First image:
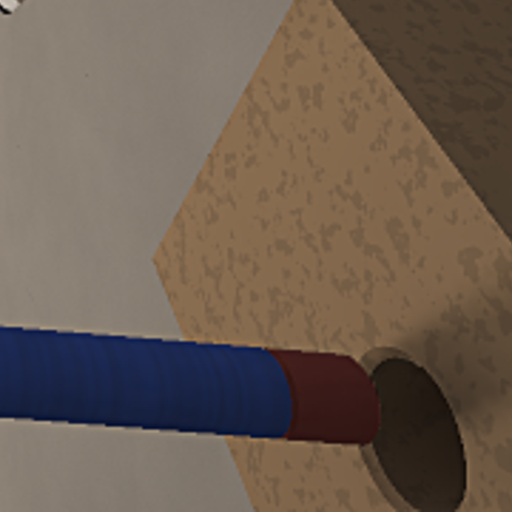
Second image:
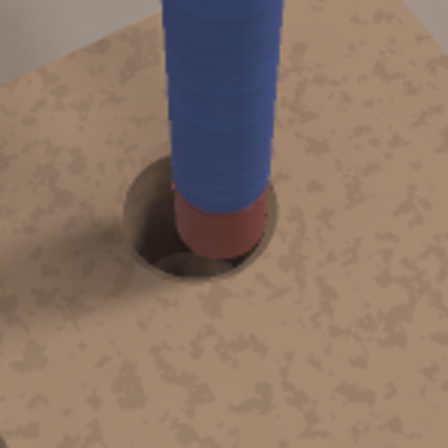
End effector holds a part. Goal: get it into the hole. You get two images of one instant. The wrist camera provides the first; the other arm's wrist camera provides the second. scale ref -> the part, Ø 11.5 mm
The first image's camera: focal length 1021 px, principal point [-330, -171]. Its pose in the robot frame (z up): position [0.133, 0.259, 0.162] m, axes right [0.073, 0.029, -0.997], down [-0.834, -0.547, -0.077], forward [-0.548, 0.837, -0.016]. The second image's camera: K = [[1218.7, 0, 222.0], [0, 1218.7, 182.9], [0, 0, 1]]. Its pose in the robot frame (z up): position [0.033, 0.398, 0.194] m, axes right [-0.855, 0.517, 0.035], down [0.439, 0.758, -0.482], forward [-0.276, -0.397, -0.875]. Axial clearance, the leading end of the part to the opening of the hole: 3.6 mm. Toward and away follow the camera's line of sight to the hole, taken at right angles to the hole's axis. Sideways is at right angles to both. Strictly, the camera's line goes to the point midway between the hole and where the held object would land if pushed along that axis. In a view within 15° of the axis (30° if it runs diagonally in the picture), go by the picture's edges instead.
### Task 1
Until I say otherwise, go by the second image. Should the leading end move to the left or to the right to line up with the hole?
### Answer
left

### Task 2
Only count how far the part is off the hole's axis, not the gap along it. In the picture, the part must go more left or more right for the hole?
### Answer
More left

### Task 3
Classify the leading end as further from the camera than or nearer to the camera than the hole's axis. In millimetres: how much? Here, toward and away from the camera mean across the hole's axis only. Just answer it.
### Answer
nearer, 3.6 mm

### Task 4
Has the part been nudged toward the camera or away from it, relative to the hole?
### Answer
Toward it

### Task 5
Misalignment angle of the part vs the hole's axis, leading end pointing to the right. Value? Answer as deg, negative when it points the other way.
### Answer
2

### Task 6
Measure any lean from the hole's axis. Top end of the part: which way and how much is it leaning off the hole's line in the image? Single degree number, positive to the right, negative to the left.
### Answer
-2°

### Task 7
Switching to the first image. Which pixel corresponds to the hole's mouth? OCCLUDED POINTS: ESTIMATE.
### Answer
[404, 434]

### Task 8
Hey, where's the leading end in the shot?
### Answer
[356, 399]

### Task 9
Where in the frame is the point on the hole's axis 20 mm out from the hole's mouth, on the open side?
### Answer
[261, 424]

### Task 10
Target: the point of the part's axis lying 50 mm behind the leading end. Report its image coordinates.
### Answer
[13, 372]

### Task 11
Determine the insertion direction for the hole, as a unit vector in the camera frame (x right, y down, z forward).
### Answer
[1.00, 0.08, 0.02]

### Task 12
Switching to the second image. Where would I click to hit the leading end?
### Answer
[220, 221]

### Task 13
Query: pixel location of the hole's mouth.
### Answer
[195, 208]

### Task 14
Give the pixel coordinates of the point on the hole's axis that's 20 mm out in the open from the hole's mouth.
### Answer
[197, 128]

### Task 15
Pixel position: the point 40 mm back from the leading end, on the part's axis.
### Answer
[222, 40]

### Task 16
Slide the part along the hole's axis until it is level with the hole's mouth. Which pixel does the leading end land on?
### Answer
[219, 234]

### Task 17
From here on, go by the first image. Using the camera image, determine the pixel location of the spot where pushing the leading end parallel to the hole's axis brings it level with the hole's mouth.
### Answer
[381, 401]
